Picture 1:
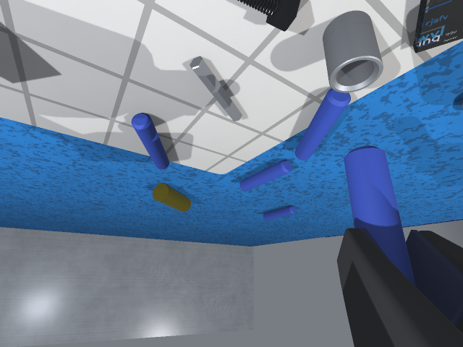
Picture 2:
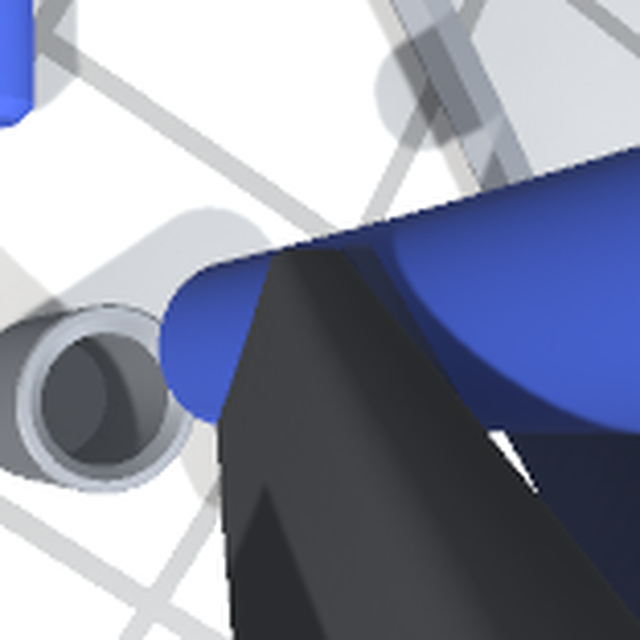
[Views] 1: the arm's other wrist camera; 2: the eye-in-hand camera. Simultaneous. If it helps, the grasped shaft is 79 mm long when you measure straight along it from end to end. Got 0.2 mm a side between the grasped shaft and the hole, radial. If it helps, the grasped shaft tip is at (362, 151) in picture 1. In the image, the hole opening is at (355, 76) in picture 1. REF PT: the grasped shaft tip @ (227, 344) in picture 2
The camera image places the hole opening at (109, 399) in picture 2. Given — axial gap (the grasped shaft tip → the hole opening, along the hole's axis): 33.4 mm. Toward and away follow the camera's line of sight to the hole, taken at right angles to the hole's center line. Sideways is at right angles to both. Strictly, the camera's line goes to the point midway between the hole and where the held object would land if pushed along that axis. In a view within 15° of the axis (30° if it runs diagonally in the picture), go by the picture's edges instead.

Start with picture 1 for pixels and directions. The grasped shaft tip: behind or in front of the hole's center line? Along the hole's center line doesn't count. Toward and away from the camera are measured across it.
Behind
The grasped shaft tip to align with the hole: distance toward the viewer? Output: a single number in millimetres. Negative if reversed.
4.1
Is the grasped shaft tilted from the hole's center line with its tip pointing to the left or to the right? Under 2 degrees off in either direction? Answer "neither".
neither
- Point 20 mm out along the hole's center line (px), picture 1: (363, 116)
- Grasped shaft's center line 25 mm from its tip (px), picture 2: (359, 330)
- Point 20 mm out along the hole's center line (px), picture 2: (173, 400)
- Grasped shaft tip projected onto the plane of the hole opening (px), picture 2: (109, 355)
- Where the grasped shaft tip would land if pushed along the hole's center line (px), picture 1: (350, 84)
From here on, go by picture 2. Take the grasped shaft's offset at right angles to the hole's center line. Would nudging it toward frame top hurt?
Yes
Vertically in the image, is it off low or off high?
High
